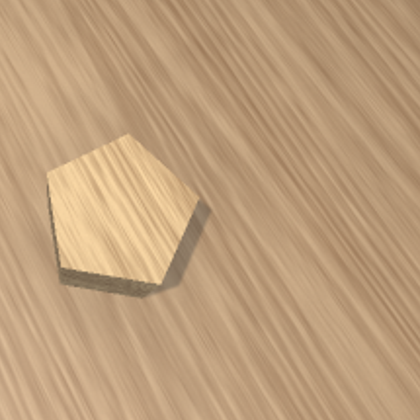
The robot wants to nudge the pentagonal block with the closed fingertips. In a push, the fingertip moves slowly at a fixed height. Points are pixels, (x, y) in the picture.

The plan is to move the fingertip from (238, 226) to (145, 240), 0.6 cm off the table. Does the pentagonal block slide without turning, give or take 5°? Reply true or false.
true
